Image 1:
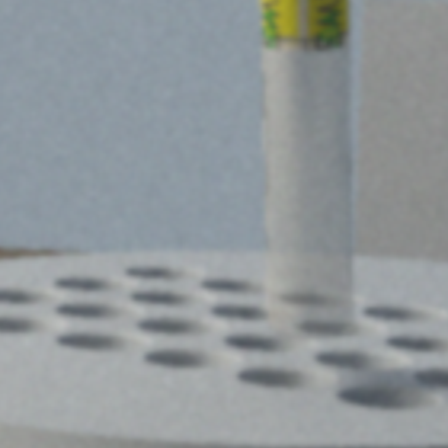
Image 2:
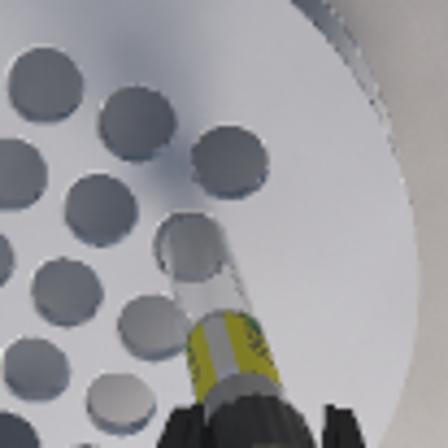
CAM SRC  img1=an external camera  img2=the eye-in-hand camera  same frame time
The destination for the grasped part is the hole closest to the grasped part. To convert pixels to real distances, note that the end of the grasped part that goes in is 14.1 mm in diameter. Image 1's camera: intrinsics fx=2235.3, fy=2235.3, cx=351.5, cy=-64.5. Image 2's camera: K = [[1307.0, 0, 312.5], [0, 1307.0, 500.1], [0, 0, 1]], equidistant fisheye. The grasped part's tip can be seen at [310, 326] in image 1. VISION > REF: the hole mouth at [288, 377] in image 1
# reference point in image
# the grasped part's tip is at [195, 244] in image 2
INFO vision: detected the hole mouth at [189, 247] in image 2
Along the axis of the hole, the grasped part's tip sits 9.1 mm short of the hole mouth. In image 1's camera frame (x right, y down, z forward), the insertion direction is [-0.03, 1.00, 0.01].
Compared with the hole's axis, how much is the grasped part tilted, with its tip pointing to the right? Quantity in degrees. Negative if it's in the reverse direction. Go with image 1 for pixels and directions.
2.8
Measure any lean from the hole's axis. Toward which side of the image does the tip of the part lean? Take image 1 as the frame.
Right
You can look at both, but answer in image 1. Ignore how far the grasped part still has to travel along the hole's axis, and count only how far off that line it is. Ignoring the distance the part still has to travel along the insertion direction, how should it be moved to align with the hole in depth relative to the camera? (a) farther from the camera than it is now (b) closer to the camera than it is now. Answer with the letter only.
a
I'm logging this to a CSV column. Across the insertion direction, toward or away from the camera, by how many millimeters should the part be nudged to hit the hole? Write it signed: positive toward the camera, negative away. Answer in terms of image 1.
-3
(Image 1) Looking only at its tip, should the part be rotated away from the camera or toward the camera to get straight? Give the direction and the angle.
Toward the camera, 9.7°
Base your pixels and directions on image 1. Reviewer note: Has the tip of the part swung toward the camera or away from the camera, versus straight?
The tip has swung 9.7° away from the camera.
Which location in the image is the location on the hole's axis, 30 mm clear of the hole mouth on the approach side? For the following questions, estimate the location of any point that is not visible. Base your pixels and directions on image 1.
[294, 197]
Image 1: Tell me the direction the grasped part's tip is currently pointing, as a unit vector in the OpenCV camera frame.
[0.01, 0.98, 0.18]
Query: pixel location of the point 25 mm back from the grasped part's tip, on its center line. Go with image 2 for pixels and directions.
[209, 292]
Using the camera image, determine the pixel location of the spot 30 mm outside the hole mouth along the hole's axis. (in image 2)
[178, 303]
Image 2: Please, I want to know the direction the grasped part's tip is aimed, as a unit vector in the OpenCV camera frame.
[-0.19, -0.54, 0.82]
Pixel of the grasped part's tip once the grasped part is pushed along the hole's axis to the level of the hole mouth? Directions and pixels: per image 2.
[198, 229]
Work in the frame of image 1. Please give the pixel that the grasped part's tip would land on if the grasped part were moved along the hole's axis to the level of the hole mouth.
[309, 381]
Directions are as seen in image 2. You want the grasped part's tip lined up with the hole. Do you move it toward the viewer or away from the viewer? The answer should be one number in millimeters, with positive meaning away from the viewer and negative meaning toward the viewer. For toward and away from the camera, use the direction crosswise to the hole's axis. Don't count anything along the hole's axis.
4
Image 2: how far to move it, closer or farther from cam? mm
farther, 4 mm
